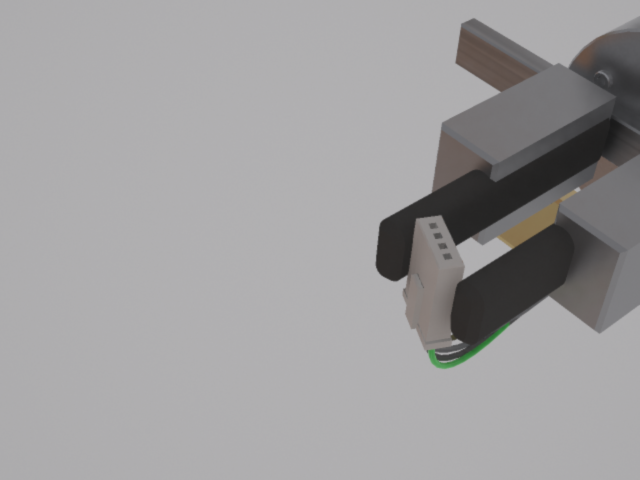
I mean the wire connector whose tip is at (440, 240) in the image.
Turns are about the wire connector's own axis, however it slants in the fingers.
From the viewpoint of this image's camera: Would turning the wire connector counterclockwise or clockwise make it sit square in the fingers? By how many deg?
Counterclockwise, 26°
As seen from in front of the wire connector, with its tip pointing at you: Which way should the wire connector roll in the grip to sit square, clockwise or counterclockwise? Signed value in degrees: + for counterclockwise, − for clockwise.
26
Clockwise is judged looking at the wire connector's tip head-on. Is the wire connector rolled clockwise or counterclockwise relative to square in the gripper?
Clockwise
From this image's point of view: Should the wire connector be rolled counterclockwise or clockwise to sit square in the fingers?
Counterclockwise
